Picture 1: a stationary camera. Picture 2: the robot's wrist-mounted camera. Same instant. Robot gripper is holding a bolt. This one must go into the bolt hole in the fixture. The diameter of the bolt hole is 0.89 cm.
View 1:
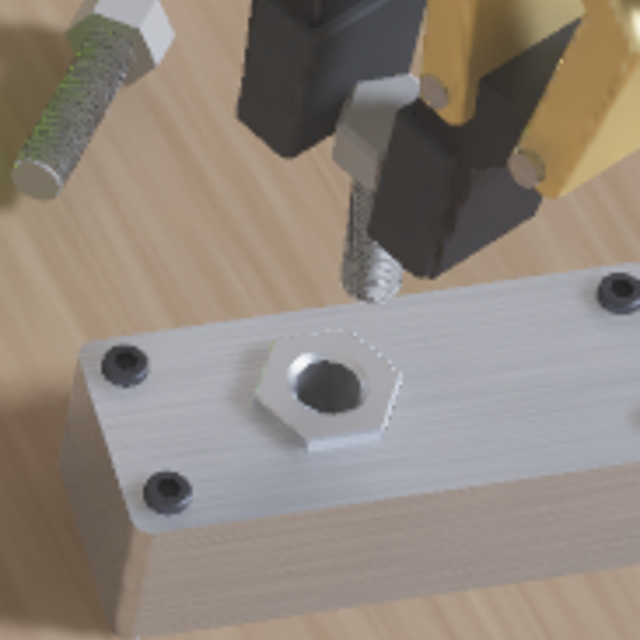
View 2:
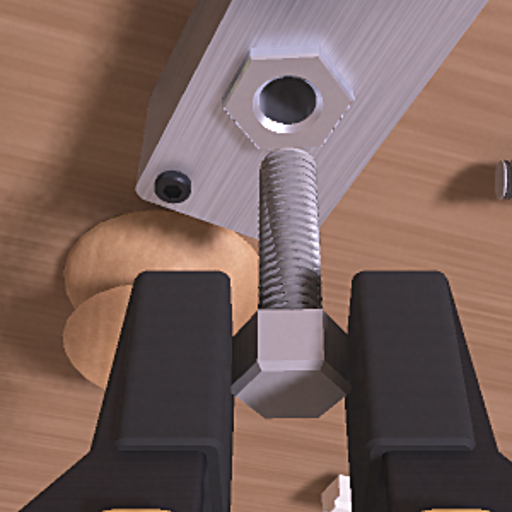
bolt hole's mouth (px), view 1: [328, 382]
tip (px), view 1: [370, 280]
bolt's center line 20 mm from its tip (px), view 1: [383, 187]
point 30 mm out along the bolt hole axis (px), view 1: [365, 237]
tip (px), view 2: [288, 166]
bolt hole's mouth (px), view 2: [287, 105]
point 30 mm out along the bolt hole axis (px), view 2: [290, 245]
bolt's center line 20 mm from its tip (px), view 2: [289, 285]
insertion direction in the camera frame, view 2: [0.00, -0.73, 0.68]
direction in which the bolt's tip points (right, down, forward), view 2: [0.00, -0.80, 0.60]
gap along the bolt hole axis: 19 mm
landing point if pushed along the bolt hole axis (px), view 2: [287, 85]
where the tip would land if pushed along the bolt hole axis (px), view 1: [348, 369]
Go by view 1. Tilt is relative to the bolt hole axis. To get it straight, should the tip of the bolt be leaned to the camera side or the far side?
Lean it 4.9° to the camera side.
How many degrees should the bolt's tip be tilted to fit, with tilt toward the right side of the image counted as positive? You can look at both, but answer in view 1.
-3.7°
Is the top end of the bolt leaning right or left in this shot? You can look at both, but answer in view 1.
Left.
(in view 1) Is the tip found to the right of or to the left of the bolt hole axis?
right
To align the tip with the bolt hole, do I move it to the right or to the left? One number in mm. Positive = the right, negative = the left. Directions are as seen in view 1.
-2
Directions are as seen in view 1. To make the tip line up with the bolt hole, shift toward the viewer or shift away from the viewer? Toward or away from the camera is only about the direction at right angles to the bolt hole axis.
toward
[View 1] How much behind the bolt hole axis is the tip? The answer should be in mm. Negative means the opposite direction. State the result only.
3
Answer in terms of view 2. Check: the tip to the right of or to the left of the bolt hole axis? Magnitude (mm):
0 mm
